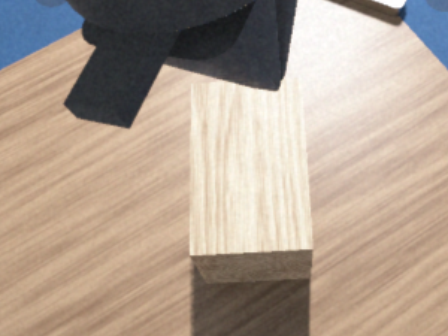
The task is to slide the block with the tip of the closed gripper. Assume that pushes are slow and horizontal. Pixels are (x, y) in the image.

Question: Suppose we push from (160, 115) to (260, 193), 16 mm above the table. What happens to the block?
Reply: It slides, and turns clockwise by about 25° (seen from above).
